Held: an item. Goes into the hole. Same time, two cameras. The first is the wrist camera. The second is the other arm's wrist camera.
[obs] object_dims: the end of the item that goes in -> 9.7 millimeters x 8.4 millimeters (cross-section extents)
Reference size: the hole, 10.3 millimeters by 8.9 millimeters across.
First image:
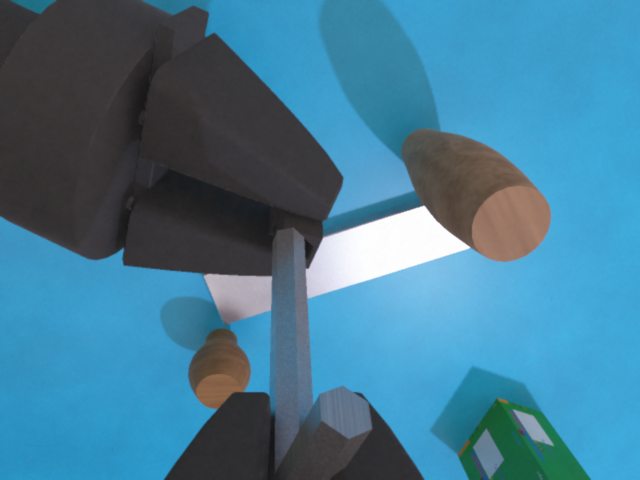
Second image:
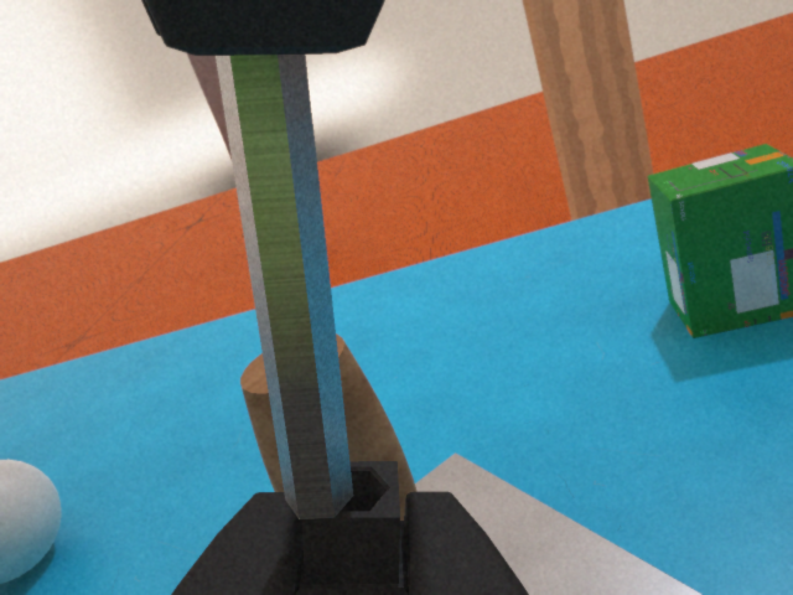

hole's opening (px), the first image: x=296, y=249
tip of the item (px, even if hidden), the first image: x=288, y=238
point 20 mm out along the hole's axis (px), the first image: x=295, y=298
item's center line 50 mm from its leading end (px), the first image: x=290, y=373
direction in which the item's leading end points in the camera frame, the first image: [-0.05, -0.60, 0.80]
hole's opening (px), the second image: x=352, y=487
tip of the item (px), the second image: x=319, y=501
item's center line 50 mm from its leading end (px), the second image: x=272, y=147
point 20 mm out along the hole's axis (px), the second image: x=351, y=371
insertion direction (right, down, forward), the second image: [-0.01, 0.92, 0.40]
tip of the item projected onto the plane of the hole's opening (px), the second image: x=320, y=507
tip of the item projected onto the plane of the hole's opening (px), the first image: x=288, y=236
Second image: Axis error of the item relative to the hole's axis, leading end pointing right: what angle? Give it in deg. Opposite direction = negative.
+4.6
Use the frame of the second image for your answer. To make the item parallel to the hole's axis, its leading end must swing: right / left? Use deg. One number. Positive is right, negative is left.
-4.6
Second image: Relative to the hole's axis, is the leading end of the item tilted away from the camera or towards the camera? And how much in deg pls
towards, 1.5°
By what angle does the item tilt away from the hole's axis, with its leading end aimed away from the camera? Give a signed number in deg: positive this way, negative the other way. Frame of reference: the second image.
-1.5
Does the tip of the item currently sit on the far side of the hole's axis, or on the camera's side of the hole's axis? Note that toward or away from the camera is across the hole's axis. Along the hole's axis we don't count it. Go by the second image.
camera's side
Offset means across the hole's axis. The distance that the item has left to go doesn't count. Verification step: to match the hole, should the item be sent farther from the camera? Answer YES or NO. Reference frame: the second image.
YES
